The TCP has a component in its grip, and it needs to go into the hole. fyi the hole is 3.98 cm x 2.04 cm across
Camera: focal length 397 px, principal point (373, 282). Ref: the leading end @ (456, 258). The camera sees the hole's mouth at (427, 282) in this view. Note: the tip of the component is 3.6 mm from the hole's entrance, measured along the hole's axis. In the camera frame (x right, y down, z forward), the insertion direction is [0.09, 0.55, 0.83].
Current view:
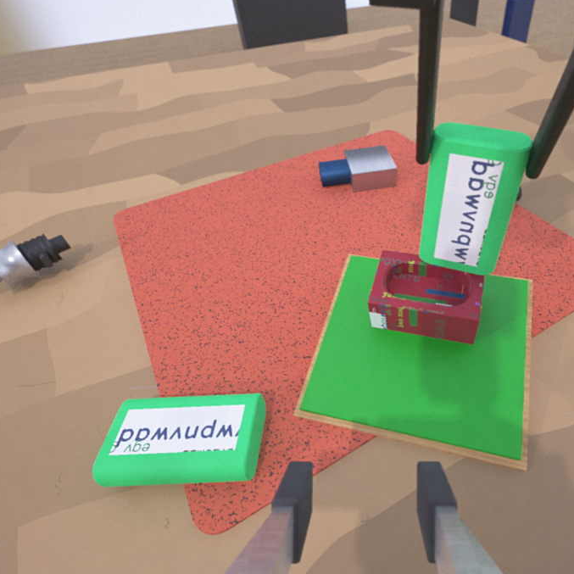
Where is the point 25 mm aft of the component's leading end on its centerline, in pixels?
(465, 215)

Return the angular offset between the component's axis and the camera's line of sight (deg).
50

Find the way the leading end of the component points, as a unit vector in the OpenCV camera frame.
[-0.01, 0.71, 0.70]

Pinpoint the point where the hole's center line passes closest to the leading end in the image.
(427, 278)

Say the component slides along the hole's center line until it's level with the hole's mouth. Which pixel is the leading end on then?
(456, 263)

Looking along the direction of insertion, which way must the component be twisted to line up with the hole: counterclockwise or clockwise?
counterclockwise

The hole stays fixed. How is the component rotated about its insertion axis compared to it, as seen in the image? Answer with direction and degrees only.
clockwise 4 degrees

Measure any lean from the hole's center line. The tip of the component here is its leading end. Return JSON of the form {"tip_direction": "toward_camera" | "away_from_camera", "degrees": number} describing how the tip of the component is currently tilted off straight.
{"tip_direction": "toward_camera", "degrees": 12}

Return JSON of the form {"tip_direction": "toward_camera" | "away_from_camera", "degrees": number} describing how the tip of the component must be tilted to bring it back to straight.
{"tip_direction": "away_from_camera", "degrees": 12}

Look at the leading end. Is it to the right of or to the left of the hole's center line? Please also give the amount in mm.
12 mm right

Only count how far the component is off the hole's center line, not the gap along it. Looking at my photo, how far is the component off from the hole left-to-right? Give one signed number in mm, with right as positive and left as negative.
+12 mm

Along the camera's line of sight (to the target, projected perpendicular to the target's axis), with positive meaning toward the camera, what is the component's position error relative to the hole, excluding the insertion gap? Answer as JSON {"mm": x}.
{"mm": -12}

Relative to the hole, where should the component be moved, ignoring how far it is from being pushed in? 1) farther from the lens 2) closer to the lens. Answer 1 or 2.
2

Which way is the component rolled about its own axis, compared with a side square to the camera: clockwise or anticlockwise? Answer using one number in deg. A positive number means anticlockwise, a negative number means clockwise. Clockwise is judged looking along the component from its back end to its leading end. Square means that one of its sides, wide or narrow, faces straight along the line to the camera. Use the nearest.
-3

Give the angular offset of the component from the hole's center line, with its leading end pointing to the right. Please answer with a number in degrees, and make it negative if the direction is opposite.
-3

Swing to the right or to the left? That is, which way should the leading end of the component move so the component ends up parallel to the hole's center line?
Right

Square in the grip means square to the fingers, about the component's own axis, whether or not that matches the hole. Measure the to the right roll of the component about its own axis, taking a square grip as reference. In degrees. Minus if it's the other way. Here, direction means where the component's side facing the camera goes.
-5
